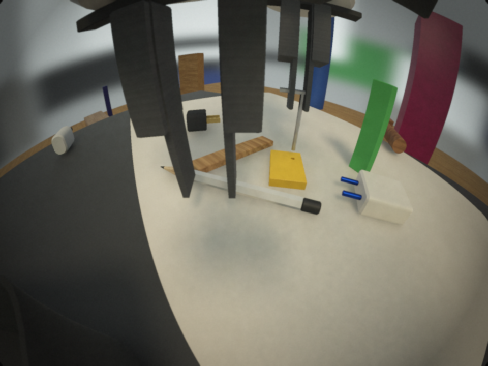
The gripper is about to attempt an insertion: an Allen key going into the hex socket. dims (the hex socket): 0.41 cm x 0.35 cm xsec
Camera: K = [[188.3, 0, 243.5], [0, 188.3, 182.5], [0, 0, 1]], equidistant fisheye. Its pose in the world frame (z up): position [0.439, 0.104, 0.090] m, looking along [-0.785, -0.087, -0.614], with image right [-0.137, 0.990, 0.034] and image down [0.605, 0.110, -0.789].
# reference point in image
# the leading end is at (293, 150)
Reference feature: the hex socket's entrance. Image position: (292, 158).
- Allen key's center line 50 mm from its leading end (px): (302, 96)
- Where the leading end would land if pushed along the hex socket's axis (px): (292, 155)
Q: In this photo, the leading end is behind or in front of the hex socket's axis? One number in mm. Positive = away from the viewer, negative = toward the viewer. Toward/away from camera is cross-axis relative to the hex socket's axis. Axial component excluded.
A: 5.7
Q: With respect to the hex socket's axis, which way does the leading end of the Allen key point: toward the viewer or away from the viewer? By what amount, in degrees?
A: 0°
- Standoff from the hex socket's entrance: 5.7 mm
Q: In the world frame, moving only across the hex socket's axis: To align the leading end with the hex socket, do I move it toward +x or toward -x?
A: +x
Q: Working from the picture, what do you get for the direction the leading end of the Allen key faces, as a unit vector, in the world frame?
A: [0.00, 0.00, -1.00]
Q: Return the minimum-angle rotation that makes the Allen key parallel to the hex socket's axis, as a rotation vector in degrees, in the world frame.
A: [0, 0, 0]
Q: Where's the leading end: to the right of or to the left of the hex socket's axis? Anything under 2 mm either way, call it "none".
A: none
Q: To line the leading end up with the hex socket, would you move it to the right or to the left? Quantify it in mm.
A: Right, 1.0 mm
